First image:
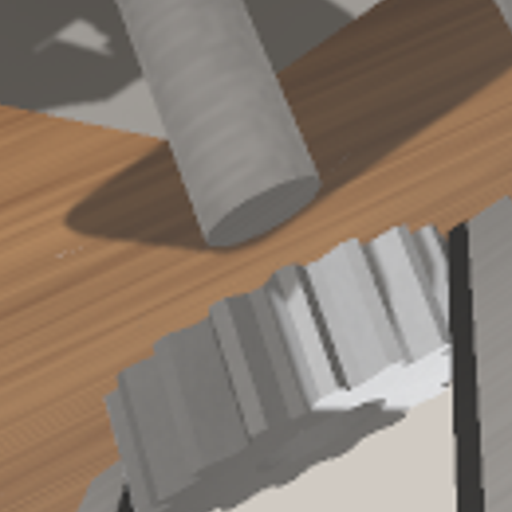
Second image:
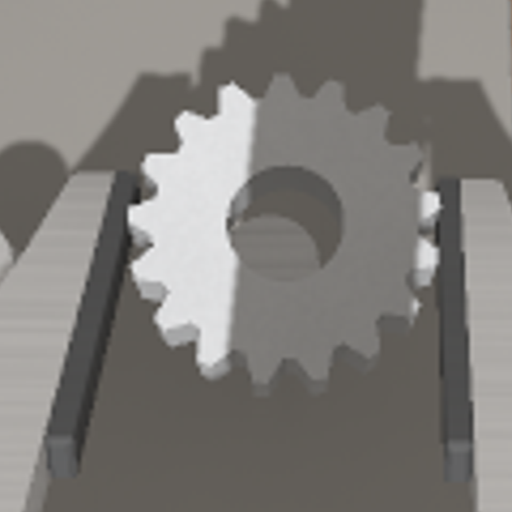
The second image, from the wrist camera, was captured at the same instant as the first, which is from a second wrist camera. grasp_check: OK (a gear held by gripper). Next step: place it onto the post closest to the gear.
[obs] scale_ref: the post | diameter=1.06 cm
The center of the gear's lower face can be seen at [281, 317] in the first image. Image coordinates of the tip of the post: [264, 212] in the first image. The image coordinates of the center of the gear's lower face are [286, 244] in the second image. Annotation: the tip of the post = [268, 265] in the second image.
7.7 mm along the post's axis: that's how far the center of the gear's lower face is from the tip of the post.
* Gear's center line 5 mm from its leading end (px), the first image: [303, 382]
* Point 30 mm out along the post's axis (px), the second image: [247, 188]
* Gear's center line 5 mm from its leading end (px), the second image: [285, 232]
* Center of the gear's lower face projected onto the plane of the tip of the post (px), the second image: [289, 261]
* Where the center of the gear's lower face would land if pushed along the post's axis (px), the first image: [245, 226]
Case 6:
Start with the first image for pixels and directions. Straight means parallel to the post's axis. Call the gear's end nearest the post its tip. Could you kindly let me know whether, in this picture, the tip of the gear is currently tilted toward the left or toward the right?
The tip is tilted toward the right.
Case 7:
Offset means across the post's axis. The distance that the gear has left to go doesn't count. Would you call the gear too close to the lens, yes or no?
No
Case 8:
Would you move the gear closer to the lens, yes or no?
Yes
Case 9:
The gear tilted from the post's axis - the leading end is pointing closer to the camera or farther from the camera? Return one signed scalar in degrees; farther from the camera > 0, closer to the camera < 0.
-1
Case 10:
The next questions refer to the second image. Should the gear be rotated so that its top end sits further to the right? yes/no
no
